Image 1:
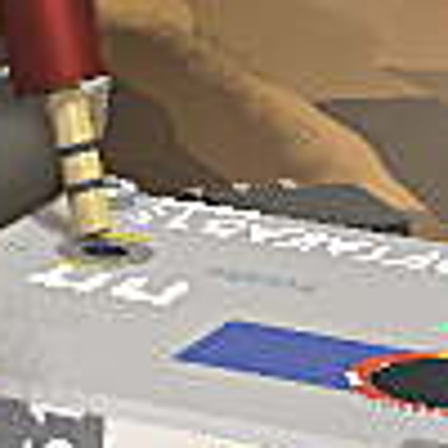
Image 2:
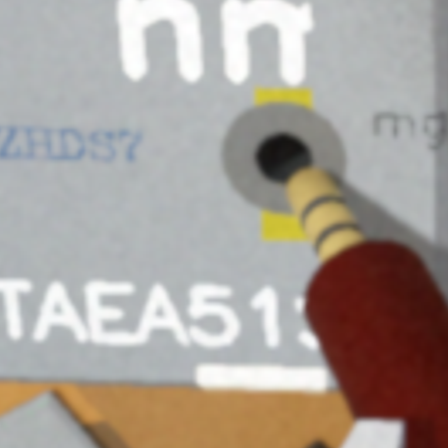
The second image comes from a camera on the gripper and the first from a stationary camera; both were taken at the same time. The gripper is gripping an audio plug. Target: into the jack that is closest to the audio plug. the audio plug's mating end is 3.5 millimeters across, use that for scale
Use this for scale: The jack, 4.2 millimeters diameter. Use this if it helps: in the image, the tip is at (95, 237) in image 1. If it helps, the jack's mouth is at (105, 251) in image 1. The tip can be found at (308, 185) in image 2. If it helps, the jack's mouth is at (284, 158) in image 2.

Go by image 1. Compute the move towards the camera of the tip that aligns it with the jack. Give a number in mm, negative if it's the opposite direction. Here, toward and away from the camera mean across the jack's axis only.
2.2
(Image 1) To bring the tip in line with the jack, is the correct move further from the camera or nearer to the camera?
nearer
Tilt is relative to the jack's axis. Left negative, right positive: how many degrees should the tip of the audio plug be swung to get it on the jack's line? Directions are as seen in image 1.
-19°
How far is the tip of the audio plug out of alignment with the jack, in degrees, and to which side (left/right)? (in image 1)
19 degrees, right
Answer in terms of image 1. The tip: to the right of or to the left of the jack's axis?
left
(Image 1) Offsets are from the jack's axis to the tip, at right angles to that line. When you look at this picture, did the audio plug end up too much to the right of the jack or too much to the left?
left
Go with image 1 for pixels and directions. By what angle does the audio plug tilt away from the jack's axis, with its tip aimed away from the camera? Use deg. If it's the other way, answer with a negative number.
-16
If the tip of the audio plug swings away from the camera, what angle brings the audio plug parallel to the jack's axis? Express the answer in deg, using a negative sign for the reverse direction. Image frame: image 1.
16
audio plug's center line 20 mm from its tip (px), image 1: (48, 22)
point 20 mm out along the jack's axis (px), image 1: (130, 33)
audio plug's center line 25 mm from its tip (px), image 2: (420, 393)
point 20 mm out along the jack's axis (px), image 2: (239, 294)
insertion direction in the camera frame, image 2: [0.00, -0.49, 0.87]
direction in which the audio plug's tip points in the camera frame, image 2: [-0.39, -0.56, 0.73]
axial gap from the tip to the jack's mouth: 0.7 mm
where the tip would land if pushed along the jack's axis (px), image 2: (309, 181)
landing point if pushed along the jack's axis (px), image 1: (95, 244)
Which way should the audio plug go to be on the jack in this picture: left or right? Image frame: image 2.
left
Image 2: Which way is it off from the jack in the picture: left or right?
Right
